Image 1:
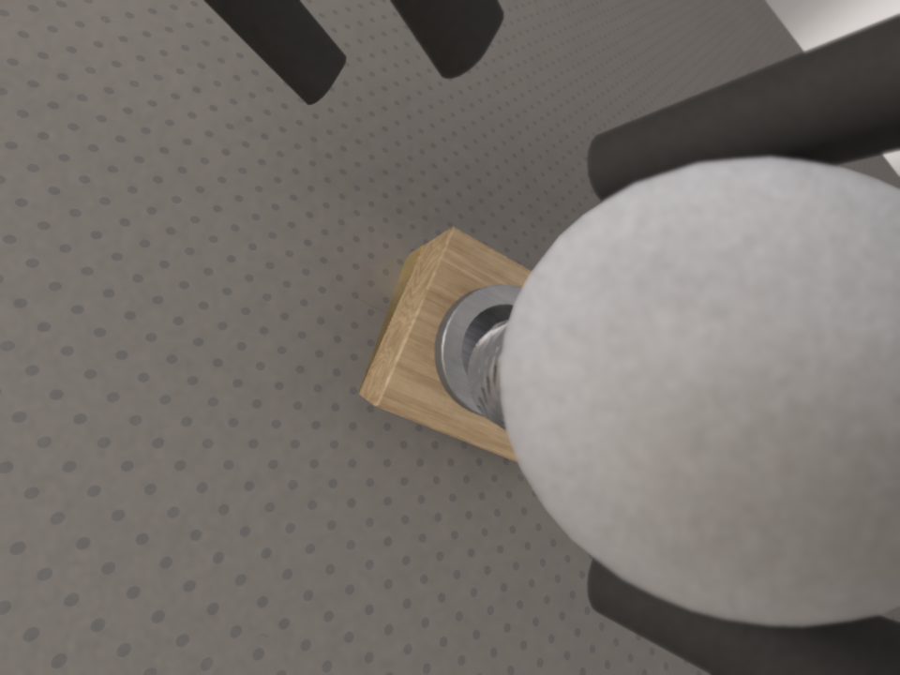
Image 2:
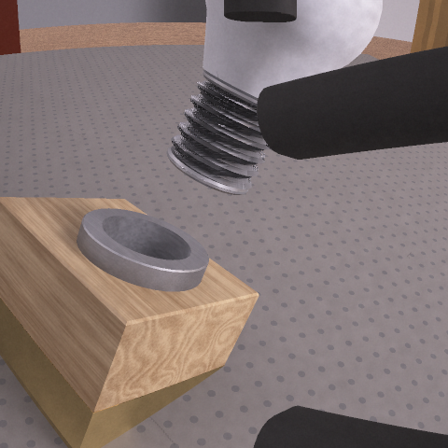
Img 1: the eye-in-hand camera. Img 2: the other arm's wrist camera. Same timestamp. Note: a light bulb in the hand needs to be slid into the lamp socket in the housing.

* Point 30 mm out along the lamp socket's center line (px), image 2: (181, 138)
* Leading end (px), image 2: (206, 172)
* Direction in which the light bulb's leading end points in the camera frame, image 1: [-0.23, 0.07, 0.97]
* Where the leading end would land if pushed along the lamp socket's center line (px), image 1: (477, 368)
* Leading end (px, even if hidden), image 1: (519, 374)
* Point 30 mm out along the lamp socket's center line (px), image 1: (569, 355)
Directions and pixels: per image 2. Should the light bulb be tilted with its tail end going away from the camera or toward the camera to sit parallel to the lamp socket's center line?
Away
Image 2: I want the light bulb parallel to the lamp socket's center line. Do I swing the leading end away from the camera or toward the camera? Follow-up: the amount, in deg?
Toward, 6°
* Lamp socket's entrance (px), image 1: (505, 351)
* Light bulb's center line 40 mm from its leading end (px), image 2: (270, 41)
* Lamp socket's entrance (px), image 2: (147, 236)
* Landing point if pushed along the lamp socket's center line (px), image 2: (179, 245)
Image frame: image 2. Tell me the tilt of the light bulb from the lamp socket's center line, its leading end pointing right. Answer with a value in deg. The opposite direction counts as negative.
-6
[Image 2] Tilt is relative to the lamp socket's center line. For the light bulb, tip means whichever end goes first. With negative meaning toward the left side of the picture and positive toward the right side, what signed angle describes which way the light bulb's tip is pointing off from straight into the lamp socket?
-6°
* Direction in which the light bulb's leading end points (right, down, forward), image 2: [-0.36, 0.79, 0.49]
